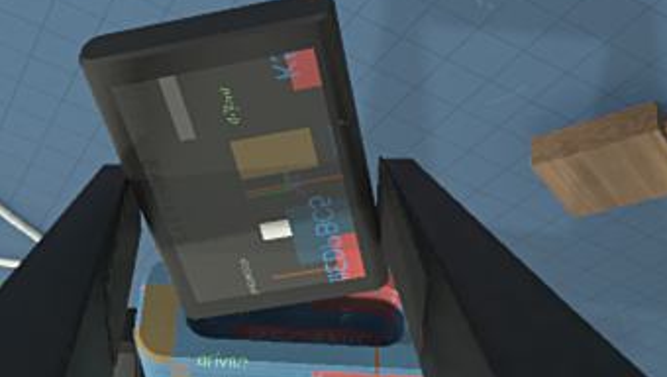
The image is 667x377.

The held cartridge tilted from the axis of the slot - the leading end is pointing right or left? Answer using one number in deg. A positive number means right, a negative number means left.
15

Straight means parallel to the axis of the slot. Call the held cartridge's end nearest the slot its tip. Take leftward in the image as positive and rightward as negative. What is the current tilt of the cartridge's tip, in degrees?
-15°

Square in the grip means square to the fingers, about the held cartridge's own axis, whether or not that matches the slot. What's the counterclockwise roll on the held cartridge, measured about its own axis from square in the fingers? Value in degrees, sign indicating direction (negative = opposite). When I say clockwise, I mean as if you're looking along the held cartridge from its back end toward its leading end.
-2

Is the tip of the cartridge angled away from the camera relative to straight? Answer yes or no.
no

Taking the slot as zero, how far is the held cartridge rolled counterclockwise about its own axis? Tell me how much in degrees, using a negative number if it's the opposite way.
5

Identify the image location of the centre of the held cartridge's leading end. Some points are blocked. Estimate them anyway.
[285, 290]

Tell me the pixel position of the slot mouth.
[296, 311]

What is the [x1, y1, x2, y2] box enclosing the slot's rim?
[186, 278, 407, 346]

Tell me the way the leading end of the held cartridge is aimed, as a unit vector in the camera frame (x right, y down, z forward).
[0.22, 0.78, 0.58]

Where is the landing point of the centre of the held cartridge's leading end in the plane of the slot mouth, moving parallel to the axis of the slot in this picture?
[283, 311]

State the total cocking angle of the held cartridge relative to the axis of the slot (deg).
22
